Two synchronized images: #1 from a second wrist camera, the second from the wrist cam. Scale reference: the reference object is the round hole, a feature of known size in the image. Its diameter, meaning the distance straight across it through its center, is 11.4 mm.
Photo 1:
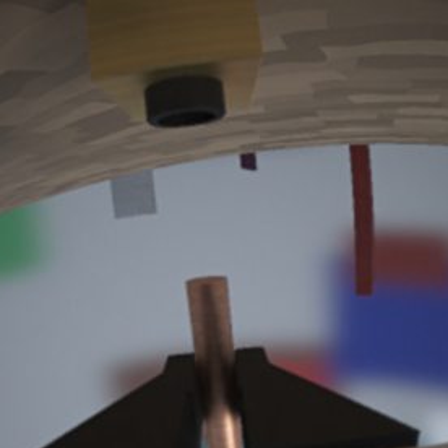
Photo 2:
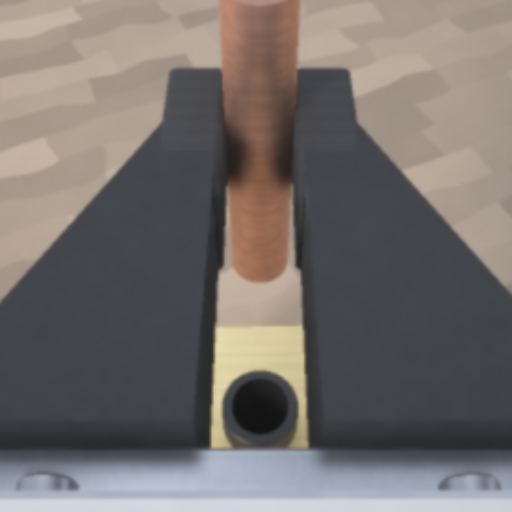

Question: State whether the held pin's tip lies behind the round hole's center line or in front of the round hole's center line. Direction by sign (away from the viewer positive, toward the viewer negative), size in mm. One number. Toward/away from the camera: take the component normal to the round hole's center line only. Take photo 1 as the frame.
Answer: +10.7
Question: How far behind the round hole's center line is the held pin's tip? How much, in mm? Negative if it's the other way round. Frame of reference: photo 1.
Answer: +10.7
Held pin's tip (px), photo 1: (206, 279)
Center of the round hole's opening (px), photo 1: (186, 119)
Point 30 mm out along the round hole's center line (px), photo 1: (202, 265)
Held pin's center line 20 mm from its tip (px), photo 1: (215, 360)
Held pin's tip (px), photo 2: (259, 259)
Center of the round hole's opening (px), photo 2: (260, 405)
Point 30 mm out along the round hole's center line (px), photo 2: (259, 328)
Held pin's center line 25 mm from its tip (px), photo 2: (259, 160)
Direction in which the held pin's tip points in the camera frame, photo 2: [0.00, 0.70, 0.71]
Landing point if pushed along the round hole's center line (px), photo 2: (260, 355)
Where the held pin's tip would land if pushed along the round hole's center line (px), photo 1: (190, 130)
